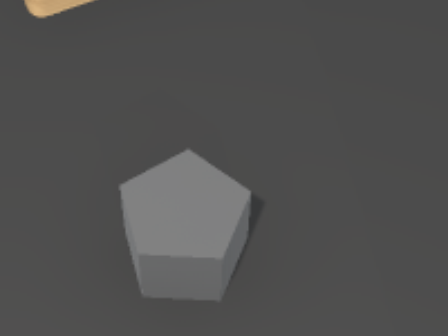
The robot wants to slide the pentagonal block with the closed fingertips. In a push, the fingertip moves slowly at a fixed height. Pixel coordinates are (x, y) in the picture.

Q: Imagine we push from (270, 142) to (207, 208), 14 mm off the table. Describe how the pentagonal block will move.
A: It slides along with almost no turn.
